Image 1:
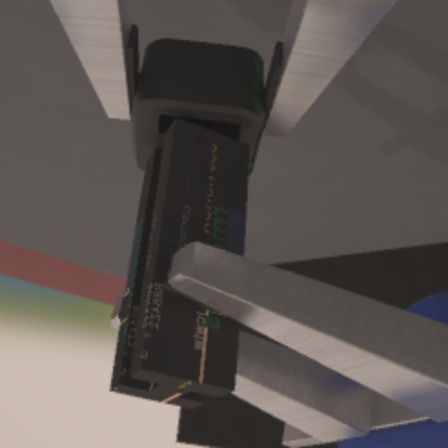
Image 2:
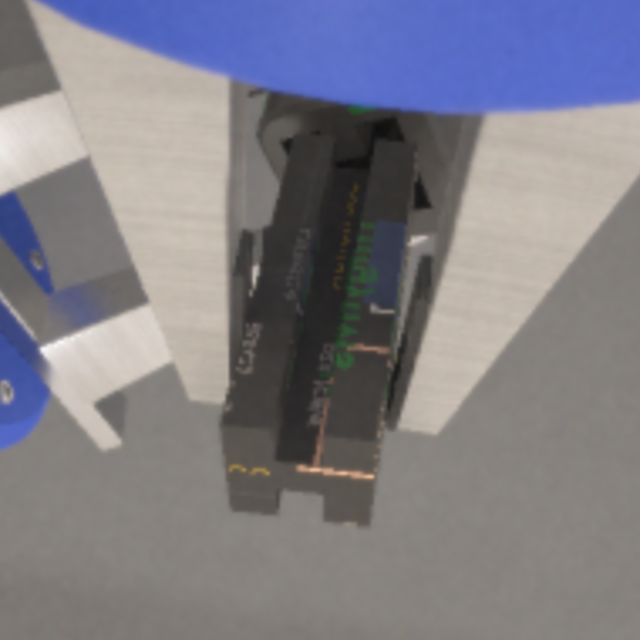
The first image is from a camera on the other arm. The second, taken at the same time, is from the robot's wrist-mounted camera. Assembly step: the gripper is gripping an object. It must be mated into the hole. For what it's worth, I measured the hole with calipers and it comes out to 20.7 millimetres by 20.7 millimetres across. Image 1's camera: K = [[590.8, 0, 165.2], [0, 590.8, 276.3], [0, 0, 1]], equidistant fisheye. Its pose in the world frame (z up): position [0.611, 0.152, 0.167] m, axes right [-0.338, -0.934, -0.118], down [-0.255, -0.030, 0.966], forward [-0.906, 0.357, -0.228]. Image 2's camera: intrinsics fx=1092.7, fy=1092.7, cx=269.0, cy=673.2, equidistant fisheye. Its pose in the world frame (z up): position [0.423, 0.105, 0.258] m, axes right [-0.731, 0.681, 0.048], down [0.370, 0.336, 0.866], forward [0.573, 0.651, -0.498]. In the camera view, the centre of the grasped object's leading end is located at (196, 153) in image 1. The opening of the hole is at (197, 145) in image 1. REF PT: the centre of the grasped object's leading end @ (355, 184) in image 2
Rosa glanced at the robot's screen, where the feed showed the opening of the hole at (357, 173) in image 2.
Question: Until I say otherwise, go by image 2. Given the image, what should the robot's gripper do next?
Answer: Twist the object 21° counterclockwise, as seen from its rear end. Then guide it straight in.
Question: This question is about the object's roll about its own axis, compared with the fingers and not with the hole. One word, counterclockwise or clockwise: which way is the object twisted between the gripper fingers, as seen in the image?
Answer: counterclockwise
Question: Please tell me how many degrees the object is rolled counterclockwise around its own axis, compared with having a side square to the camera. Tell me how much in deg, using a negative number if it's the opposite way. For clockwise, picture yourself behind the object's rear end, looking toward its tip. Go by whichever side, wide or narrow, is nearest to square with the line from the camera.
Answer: 7
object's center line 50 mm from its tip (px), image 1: (176, 334)
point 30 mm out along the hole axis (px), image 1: (186, 243)
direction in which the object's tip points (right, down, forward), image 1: [0.11, -0.89, 0.45]
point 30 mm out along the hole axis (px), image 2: (334, 292)
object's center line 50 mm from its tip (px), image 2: (312, 404)
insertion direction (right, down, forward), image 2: [0.17, -0.90, 0.41]
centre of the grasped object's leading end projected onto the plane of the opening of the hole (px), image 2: (357, 173)
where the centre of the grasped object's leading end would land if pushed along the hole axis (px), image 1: (197, 145)
